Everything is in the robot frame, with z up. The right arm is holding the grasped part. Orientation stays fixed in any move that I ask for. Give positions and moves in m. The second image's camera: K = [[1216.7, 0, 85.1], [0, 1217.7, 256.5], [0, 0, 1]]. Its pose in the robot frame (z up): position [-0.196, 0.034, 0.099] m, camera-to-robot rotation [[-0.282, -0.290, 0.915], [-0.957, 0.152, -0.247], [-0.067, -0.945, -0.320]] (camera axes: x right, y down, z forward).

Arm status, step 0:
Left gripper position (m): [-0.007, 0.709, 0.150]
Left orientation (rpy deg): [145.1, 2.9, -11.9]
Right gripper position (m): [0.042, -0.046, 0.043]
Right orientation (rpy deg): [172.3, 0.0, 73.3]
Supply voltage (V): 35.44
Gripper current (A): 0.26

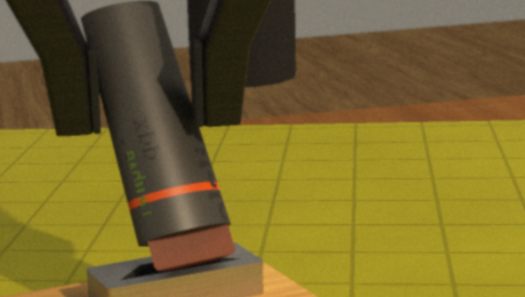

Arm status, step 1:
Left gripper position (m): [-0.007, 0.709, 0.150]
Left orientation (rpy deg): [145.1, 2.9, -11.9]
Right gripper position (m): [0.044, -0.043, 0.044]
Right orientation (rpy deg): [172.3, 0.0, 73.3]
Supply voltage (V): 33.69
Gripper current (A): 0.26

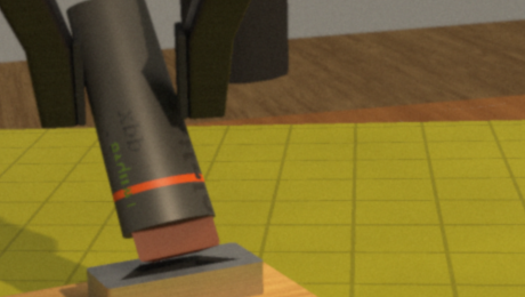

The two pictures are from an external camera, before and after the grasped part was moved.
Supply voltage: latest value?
33.69 V

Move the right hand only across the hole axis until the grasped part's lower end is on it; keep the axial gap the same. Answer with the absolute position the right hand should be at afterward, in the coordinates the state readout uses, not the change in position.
[0.046, -0.043, 0.044]
